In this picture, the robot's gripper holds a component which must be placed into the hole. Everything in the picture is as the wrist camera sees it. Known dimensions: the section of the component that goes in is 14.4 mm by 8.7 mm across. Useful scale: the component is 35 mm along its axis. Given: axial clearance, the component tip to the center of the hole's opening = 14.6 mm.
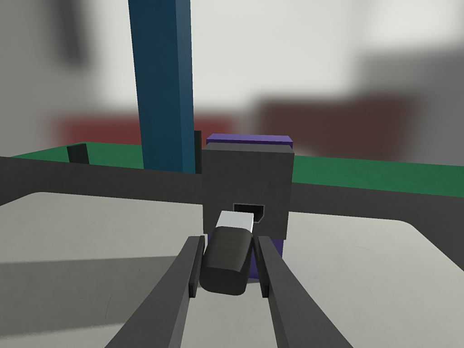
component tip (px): (237, 219)
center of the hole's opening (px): (248, 213)
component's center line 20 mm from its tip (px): (229, 250)
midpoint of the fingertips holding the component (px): (228, 240)
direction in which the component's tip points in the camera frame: [0.18, -0.43, 0.88]
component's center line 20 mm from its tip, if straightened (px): (233, 244)
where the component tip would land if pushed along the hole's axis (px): (239, 206)
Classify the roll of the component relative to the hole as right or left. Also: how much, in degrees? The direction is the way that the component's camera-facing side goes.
1° left
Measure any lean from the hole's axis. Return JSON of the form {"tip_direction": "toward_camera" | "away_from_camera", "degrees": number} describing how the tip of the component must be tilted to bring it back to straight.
{"tip_direction": "away_from_camera", "degrees": 9}
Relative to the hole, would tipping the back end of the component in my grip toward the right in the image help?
Yes
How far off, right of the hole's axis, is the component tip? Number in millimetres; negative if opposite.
-4.8
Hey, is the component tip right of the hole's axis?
no
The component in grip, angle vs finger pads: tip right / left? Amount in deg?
10° right
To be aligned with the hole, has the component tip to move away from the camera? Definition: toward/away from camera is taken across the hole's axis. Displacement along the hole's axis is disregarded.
yes
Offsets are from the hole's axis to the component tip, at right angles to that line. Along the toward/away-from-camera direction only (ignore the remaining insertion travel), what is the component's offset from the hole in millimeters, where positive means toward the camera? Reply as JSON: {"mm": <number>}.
{"mm": 3.3}
